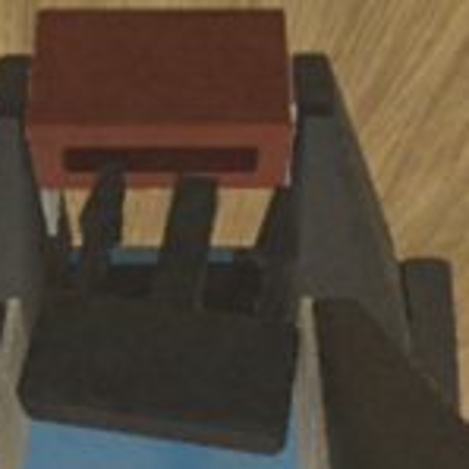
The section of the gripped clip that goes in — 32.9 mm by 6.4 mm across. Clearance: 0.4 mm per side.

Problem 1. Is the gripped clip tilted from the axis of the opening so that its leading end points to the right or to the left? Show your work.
Leading end at (198, 186)
30 mm back along its center line: (163, 358)
If it were straight, that would be at (199, 361)
The difference has a component of 35.6 px to the left
At about 7.18 px/mm, that's 35.6 / 7.18 = 5.0 mm
Its back end leans asin(5.0 / 30) = 10° that way, so its leading end points to the right
Answer: Right

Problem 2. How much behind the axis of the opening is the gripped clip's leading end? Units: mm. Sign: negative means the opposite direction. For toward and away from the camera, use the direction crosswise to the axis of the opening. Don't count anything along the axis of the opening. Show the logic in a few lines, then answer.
Leading end at (198, 186), opening at (160, 159)
Gap along the axis ≈ 14.2 mm
Pushed straight in, it lands at (197, 115)
Its miss has a component of 45.2 px toward the viewer
Scale that way ≈ 3.96 px/mm
Offset = 45.2 / 3.96 = 11.4 mm
Answer: -11.4
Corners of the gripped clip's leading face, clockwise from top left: (101, 161), (296, 186), (292, 211), (105, 186)
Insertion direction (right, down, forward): [0.00, -0.89, 0.46]
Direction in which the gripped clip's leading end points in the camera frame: [0.16, -0.88, 0.45]
